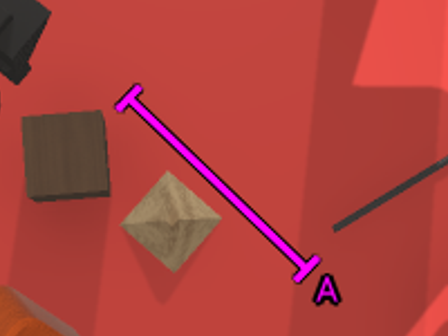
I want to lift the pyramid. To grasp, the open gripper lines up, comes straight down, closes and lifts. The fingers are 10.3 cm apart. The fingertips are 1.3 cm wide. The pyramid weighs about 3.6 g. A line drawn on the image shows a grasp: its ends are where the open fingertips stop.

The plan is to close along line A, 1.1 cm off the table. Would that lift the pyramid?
No.
